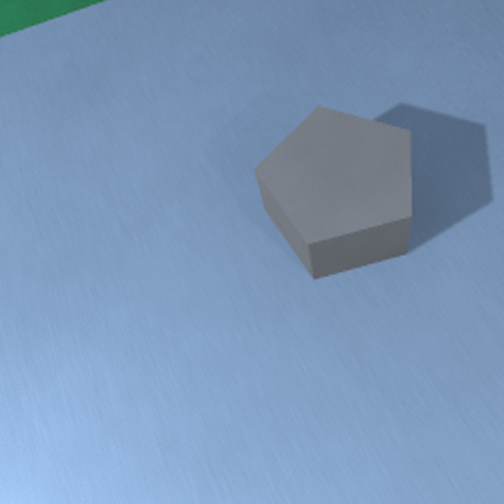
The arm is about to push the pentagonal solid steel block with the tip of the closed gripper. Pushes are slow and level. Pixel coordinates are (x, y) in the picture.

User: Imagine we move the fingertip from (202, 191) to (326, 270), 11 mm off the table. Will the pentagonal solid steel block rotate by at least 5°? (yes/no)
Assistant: yes
